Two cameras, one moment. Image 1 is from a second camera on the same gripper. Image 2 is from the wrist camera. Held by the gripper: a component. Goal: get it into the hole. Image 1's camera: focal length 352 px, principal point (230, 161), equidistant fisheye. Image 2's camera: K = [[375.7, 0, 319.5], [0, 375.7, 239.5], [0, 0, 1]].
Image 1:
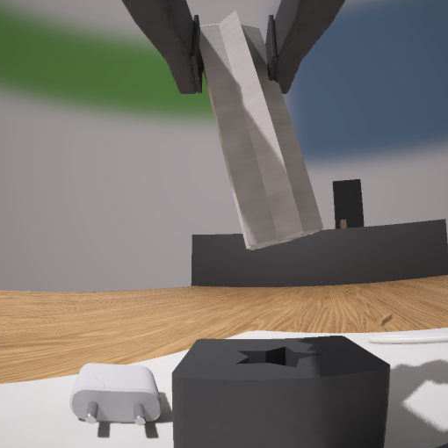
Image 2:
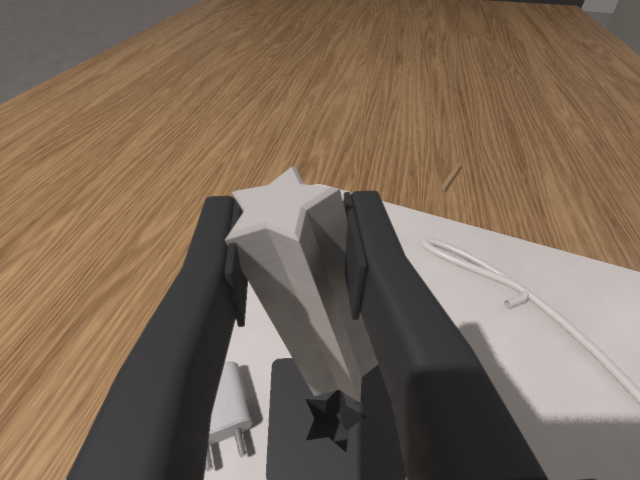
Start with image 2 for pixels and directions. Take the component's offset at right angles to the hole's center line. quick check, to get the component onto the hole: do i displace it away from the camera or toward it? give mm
toward the camera, 4 mm
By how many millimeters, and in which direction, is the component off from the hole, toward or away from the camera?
4 mm away from the camera
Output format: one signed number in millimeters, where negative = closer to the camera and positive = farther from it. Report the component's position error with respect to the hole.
4
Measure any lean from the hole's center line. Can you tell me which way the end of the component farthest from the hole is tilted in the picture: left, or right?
Left
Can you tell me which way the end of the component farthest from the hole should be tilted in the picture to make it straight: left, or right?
Right
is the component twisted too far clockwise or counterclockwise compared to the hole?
counterclockwise
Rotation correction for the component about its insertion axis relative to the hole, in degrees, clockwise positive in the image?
+2
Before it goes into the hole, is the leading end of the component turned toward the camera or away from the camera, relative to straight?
away
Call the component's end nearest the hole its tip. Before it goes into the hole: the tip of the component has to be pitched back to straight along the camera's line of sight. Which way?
Toward the lens
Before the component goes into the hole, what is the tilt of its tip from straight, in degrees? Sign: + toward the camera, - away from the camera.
-3°
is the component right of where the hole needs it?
yes
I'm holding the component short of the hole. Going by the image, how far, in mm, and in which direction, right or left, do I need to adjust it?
3 mm, left
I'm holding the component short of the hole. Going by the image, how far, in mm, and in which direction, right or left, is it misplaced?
3 mm, right
